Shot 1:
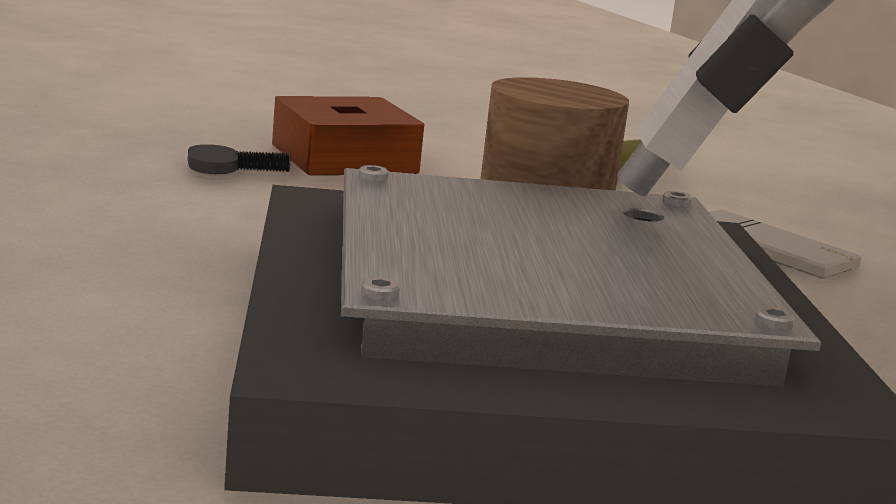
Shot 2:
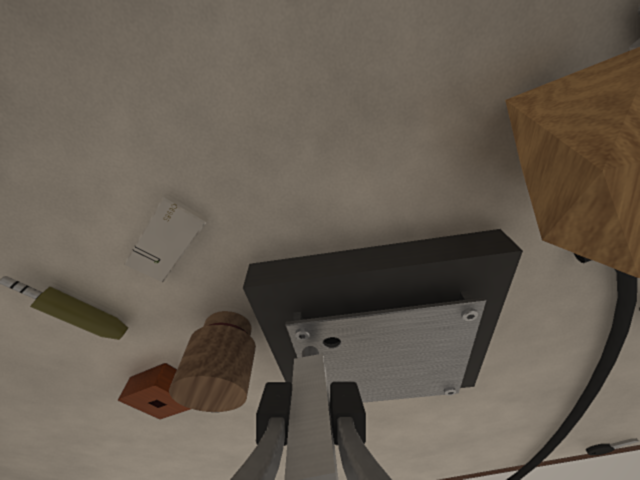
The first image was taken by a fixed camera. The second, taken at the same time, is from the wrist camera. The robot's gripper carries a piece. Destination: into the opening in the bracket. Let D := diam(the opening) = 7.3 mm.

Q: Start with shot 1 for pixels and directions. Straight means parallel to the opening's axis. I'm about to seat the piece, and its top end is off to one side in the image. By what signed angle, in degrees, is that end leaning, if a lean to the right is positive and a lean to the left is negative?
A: 28°
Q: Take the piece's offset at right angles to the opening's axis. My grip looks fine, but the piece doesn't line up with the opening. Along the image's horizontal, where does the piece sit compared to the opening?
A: To the left of it.
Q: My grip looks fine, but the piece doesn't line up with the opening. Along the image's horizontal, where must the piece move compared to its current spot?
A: To the right of it.
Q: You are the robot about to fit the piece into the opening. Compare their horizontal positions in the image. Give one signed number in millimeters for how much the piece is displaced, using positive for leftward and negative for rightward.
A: +3 mm
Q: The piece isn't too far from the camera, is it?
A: Yes, it is.
